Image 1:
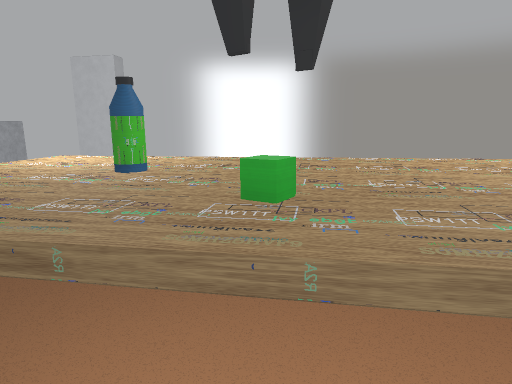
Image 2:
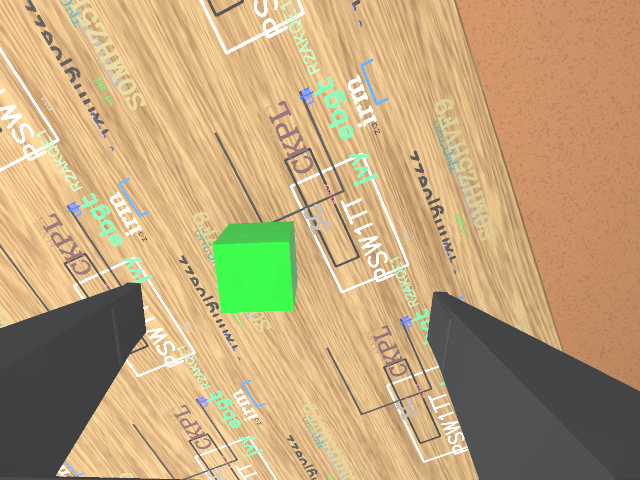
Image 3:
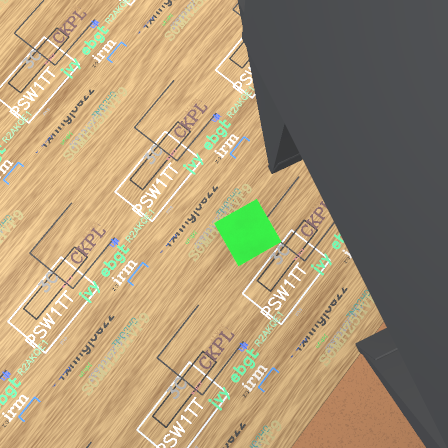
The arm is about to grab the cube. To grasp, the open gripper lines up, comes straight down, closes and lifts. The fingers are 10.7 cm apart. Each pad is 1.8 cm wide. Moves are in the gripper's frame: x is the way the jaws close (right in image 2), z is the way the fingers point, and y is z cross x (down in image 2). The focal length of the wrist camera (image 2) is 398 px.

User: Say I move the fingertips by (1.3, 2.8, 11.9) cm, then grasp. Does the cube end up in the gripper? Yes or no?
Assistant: No

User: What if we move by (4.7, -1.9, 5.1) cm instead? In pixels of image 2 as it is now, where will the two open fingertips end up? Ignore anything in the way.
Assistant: (283, 224) and (504, 231)

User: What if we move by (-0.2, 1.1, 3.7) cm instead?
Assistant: (175, 292) and (402, 299)
